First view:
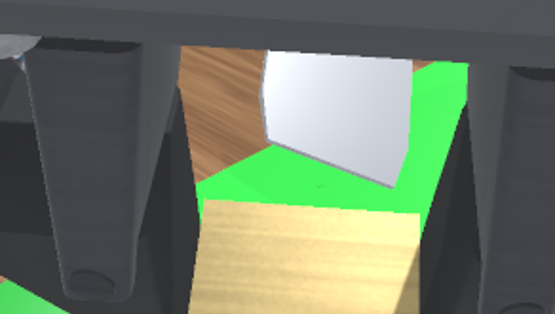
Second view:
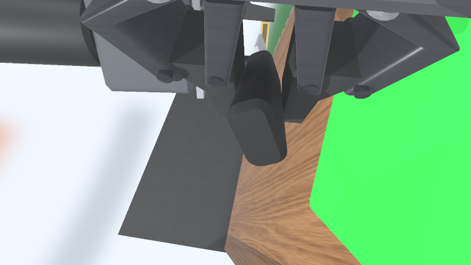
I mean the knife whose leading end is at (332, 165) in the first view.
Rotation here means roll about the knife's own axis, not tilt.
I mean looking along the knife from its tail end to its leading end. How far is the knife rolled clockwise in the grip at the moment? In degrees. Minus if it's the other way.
-23
